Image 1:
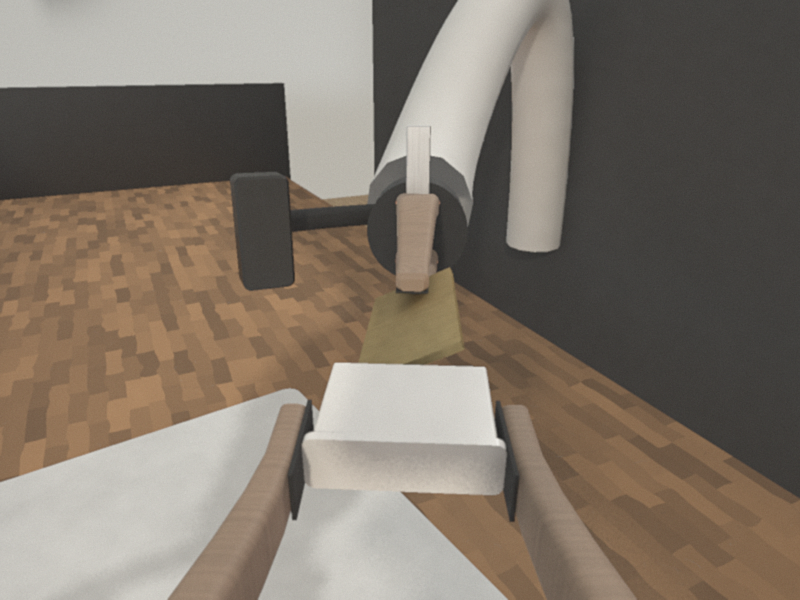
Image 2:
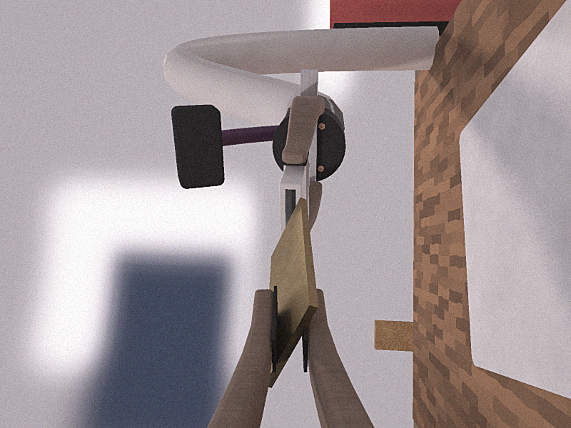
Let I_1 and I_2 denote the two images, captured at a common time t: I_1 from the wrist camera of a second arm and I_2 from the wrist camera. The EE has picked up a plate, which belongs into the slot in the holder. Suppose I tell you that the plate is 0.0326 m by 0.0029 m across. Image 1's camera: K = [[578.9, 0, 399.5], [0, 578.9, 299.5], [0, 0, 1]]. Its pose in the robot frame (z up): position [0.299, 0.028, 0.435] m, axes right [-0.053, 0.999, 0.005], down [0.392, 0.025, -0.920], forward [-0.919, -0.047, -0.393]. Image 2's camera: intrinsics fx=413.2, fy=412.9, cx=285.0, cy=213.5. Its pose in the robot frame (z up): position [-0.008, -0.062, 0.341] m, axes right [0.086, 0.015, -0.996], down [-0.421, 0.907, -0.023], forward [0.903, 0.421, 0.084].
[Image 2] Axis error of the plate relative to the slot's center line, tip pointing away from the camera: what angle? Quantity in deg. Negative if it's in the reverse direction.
1.8
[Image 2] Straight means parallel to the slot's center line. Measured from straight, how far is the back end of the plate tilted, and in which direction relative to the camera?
1.8°, toward the camera
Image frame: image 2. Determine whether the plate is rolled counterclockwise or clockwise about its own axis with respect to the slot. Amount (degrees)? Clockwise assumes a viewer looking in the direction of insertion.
24.5 degrees clockwise
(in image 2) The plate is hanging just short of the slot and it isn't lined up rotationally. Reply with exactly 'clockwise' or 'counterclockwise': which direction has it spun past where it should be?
clockwise
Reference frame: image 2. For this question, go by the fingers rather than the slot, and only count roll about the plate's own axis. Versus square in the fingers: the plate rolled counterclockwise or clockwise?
clockwise
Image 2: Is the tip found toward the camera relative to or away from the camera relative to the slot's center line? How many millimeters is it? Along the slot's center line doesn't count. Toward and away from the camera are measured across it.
1 mm toward
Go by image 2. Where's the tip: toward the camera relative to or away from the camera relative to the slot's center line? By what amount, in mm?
1 mm toward
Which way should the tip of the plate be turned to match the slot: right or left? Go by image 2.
Right
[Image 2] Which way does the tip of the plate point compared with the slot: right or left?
Left
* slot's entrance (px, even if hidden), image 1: (409, 380)
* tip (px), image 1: (408, 366)
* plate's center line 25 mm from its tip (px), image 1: (410, 333)
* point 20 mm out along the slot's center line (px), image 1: (411, 344)
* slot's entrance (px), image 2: (290, 223)
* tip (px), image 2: (288, 228)
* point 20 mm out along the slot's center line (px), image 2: (286, 244)
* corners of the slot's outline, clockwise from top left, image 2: (284, 189), (295, 189), (296, 255), (285, 255)
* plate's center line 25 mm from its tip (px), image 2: (288, 256)
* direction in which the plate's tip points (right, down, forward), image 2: [0.00, -0.41, 0.91]
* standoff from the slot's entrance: 6 mm
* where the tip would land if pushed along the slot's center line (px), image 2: (289, 222)
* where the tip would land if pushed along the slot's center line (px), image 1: (407, 379)
